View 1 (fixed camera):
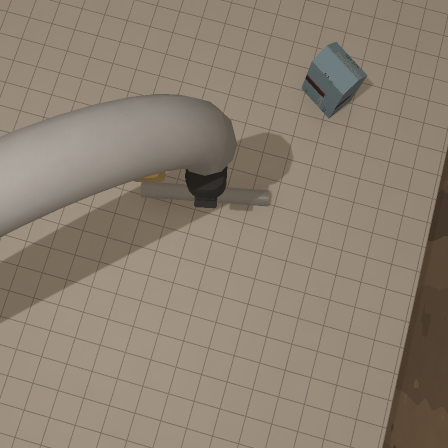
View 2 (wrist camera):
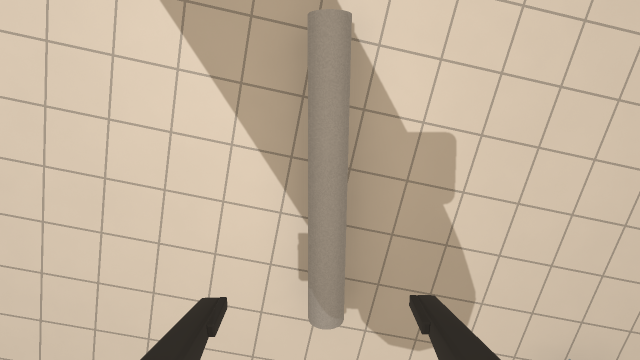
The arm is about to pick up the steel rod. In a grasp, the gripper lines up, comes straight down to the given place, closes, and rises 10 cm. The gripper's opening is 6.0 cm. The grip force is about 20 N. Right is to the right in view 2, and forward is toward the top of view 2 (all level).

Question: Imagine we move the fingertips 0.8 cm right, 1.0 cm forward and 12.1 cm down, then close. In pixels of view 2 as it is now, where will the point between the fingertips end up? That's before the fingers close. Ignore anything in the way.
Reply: [328, 181]

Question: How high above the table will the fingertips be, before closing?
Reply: 1.0 cm

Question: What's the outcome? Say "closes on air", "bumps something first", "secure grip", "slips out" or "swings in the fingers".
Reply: secure grip
